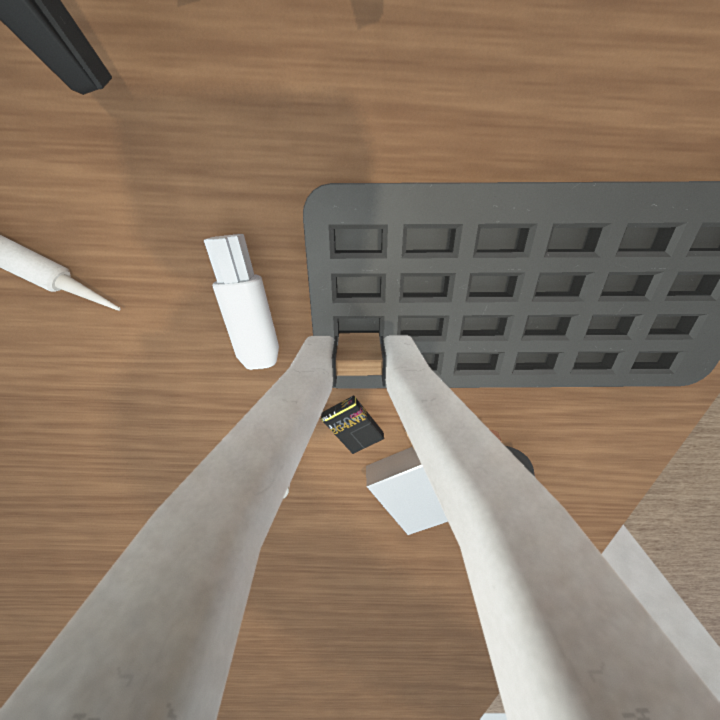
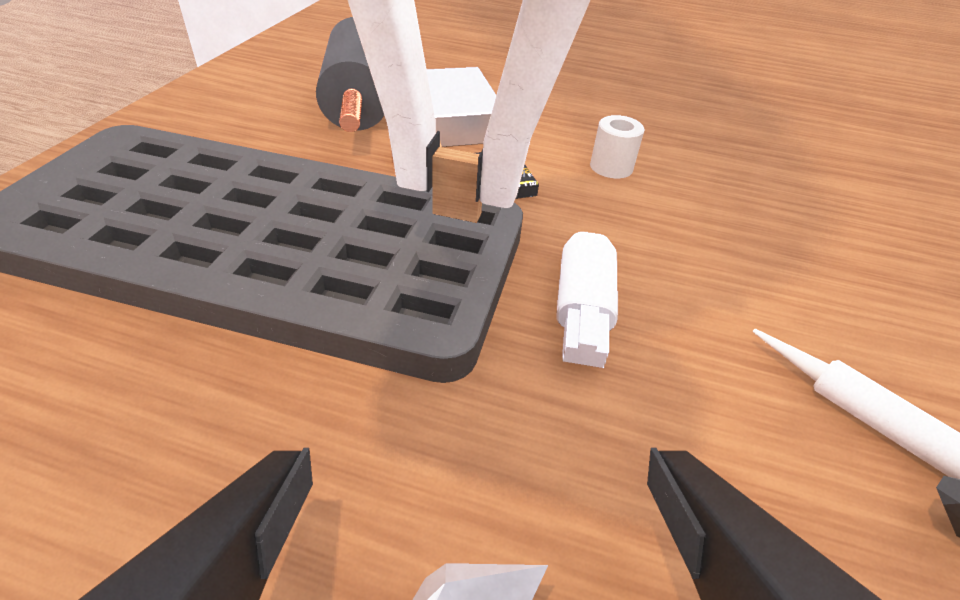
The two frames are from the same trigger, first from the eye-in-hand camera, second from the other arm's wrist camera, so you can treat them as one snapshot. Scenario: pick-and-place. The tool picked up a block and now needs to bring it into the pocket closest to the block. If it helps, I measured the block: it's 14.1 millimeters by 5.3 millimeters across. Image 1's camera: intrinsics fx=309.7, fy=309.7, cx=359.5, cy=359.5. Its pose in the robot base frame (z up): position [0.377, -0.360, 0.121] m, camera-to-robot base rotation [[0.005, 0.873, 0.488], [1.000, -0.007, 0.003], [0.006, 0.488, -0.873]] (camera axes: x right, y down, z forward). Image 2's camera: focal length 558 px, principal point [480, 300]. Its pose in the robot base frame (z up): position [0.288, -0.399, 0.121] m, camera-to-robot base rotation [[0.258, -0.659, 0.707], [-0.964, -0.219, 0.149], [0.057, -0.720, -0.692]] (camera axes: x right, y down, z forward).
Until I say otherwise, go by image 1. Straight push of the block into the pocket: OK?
Yes. It's lined up and straight, so slide it straight in.
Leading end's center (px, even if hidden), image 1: [359, 339]
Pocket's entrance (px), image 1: [358, 329]
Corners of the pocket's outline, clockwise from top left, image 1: [337, 319], [380, 319], [379, 338], [338, 338]
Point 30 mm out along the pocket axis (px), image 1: [359, 368]
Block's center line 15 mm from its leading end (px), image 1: [359, 359]
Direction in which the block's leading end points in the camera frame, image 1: [-0.01, -0.49, 0.87]
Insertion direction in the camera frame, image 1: [-0.01, -0.49, 0.87]
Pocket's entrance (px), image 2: [456, 238]
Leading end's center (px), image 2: [457, 214]
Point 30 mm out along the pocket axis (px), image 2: [459, 154]
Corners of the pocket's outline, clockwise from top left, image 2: [435, 226], [484, 236], [477, 250], [427, 240]
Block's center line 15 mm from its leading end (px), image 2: [458, 172]
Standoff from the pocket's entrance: 9.2 mm
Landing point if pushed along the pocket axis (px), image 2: [456, 238]
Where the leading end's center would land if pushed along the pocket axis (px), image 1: [358, 329]
